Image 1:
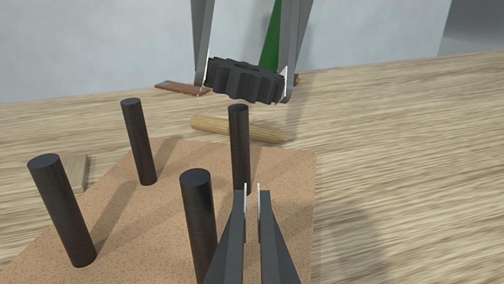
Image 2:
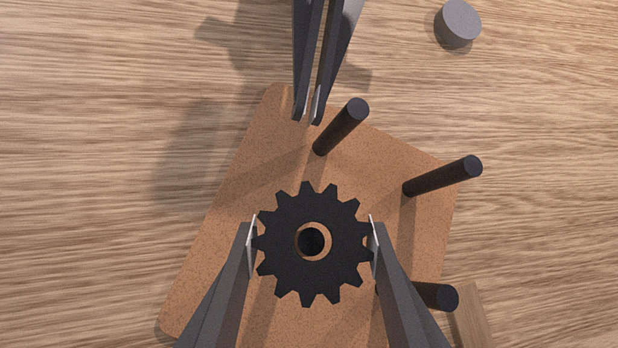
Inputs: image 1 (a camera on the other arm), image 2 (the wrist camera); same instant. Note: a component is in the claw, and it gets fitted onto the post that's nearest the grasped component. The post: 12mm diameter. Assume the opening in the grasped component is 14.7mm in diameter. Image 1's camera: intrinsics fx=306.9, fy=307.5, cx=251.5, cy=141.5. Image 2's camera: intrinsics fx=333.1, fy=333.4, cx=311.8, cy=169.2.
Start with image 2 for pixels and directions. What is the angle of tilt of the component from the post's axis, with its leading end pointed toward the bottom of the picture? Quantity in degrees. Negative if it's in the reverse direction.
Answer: -2

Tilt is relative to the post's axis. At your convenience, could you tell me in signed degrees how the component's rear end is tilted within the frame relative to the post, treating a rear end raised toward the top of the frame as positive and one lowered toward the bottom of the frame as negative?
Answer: -2°
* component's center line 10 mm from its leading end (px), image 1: [245, 73]
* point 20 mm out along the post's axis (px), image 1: [236, 73]
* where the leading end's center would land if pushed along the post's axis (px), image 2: [306, 242]
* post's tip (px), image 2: [311, 241]
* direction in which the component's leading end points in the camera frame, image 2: [0.00, 0.18, 0.98]
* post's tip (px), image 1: [238, 107]

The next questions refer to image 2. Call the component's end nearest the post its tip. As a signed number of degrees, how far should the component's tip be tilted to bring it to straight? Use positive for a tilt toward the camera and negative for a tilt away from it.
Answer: +17°

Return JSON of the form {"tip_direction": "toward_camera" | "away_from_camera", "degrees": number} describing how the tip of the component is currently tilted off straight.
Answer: {"tip_direction": "away_from_camera", "degrees": 17}

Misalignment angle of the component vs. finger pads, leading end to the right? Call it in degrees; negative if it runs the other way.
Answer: 0

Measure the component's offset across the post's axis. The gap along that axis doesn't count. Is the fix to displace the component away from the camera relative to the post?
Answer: Yes

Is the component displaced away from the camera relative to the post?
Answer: No
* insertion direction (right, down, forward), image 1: [0.02, 0.87, 0.49]
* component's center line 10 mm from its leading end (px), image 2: [312, 241]
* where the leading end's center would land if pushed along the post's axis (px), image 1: [241, 106]
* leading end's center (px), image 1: [241, 91]
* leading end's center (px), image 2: [312, 241]

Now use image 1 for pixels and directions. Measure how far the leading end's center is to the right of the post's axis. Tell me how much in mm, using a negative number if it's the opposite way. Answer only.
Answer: +2.1

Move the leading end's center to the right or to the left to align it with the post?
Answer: left
